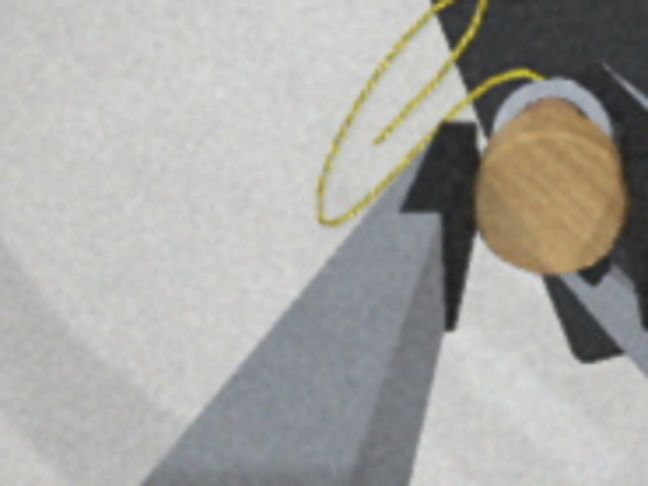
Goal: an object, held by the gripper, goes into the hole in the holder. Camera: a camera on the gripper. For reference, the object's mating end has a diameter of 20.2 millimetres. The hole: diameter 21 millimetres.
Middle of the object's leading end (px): (549, 133)
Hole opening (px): (551, 139)
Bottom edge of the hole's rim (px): (551, 182)
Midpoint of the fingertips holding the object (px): (549, 169)
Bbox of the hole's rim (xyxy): [509, 96, 594, 181]
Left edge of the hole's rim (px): (508, 139)
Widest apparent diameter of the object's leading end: 75 px
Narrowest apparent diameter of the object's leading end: 70 px
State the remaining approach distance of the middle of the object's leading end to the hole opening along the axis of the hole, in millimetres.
Can't tell exactly from nearly end-on: about 2 to 21 mm. A look from the side would settle it.
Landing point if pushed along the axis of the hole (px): (552, 131)
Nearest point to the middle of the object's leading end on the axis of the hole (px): (549, 141)
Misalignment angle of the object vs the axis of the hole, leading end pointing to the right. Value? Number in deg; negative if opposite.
-3
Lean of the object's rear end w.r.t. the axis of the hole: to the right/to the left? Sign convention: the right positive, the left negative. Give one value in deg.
3
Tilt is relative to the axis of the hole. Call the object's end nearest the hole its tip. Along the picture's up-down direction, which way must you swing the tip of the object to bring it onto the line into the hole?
Downward
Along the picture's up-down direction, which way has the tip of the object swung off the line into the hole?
Upward
